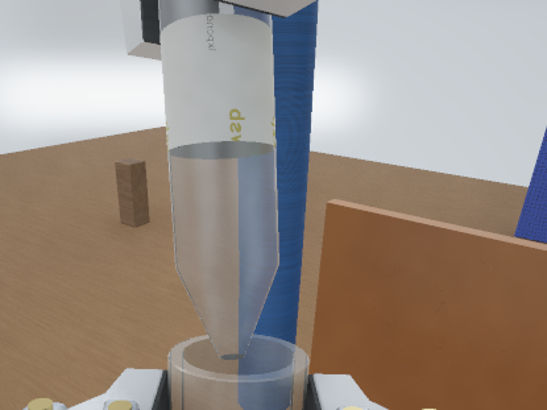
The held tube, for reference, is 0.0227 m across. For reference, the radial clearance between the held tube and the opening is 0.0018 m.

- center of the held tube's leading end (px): (231, 356)
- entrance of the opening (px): (238, 353)
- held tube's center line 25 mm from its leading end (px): (226, 244)
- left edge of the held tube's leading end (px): (219, 357)
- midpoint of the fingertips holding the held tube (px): (211, 29)
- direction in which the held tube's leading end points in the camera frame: [0.04, 0.98, 0.17]
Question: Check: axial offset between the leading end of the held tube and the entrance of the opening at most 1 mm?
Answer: yes
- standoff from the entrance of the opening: 0.5 mm
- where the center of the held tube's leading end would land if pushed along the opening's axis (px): (231, 359)
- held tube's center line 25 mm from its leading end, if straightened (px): (234, 245)
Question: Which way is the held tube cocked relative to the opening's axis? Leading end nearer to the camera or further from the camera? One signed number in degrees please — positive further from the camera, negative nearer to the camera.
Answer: -7
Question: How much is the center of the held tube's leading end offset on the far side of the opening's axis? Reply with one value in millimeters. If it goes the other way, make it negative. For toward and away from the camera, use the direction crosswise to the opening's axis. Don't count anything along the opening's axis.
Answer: -3.8
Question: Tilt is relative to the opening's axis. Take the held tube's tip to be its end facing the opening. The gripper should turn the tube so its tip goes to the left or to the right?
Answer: So the tip goes to the left.
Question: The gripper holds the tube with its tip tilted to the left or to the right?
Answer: The tip is tilted to the right.
